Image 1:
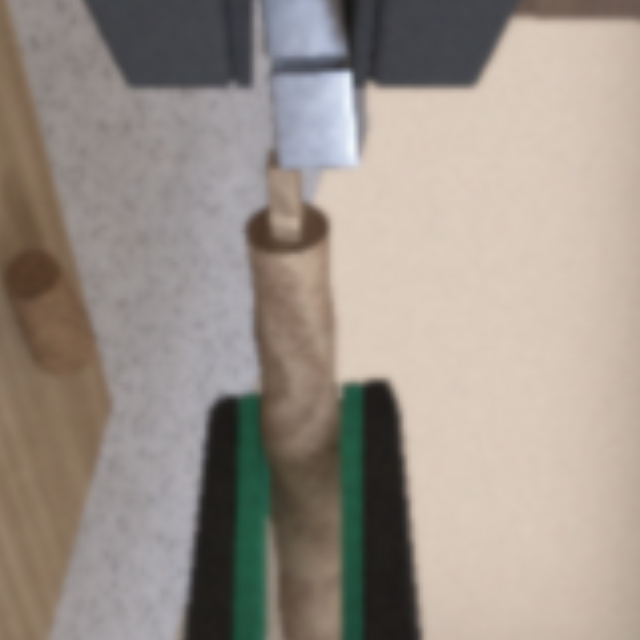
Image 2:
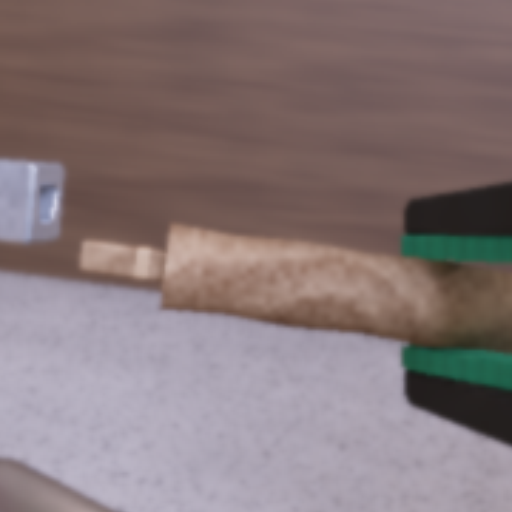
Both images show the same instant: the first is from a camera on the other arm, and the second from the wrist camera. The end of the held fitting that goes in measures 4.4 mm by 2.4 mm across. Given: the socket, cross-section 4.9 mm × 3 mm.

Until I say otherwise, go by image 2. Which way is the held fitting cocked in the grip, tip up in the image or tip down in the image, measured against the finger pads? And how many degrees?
Up, 8 degrees
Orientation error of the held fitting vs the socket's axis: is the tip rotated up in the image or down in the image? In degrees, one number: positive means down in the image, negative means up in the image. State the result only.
-3
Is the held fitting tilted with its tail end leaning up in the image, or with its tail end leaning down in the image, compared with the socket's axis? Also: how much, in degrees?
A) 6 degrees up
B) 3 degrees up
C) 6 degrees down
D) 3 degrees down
D
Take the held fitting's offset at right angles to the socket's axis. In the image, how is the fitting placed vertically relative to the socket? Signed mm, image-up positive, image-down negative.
-3.9 mm
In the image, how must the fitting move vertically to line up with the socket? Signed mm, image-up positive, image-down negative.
+3.9 mm
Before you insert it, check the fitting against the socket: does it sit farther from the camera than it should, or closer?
Farther
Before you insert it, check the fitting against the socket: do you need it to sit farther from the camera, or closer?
Closer
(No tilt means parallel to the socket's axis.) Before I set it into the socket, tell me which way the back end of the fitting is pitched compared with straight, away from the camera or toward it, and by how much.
Away from the camera by 12°
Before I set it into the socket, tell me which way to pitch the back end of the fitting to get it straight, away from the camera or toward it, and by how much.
Toward the camera by 12°
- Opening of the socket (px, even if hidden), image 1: (324, 151)
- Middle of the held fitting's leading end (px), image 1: (281, 157)
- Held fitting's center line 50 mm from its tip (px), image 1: (315, 603)
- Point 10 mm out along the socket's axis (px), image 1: (334, 267)
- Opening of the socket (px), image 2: (48, 203)
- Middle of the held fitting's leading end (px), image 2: (82, 254)
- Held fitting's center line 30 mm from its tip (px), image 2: (451, 305)
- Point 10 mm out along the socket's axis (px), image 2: (169, 213)
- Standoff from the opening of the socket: 2.0 mm
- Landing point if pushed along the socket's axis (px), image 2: (59, 252)
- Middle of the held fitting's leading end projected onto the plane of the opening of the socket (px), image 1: (279, 134)
